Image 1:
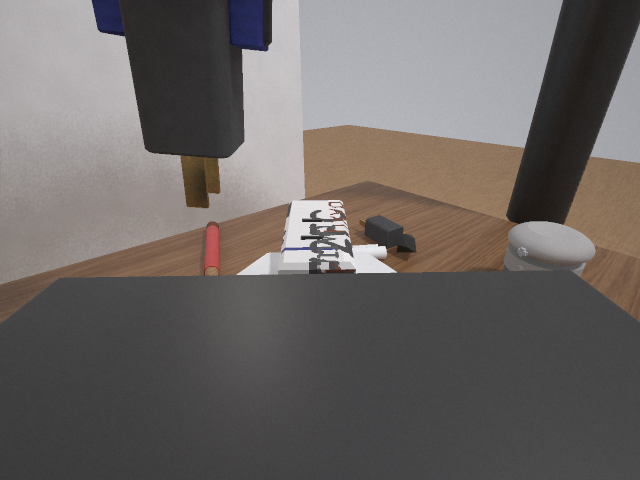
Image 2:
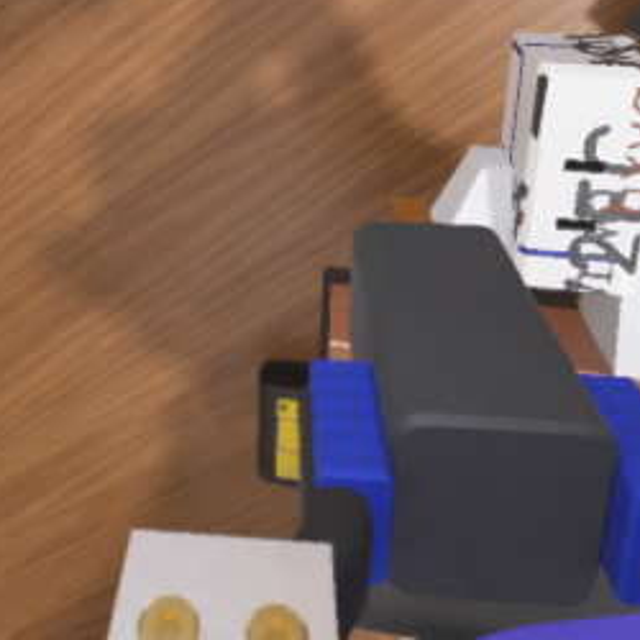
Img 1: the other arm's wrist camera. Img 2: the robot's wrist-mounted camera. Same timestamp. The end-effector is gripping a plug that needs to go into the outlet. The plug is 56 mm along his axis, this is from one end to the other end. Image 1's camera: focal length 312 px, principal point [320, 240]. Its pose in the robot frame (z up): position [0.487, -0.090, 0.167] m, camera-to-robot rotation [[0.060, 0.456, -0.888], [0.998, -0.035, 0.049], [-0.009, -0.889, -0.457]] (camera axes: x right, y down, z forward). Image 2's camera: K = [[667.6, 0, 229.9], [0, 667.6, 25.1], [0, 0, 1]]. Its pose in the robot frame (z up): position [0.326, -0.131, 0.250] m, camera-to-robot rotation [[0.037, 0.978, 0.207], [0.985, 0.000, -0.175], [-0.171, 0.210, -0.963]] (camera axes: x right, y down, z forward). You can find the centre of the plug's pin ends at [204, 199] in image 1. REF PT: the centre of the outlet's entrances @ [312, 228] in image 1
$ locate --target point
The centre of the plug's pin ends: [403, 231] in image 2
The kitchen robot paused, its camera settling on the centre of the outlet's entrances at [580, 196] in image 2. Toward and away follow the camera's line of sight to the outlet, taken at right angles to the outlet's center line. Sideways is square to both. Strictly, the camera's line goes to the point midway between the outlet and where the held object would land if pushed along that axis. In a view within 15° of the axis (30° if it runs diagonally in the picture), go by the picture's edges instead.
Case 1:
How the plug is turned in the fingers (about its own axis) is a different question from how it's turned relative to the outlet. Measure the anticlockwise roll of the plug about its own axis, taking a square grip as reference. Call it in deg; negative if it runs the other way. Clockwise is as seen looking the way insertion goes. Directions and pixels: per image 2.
0
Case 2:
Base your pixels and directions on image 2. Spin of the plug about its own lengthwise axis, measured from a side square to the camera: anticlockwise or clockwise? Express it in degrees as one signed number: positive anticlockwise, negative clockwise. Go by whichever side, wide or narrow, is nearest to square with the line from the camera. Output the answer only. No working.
-19
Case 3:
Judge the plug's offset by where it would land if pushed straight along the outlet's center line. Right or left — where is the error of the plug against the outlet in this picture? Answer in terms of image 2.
Left
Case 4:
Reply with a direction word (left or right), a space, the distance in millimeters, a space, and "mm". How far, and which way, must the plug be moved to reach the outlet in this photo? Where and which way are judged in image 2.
right 33 mm
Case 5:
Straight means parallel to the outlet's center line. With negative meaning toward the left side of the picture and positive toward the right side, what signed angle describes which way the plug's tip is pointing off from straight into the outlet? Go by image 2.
-6°
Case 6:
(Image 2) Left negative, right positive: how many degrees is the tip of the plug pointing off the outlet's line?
-6°
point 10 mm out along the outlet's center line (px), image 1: [311, 202]
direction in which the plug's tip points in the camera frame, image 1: [-0.09, 0.88, 0.48]
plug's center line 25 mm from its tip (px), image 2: [432, 321]
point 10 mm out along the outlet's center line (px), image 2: [598, 224]
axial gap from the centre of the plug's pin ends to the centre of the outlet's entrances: 13 mm
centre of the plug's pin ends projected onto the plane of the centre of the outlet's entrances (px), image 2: [398, 196]
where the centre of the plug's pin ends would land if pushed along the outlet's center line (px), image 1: [212, 234]
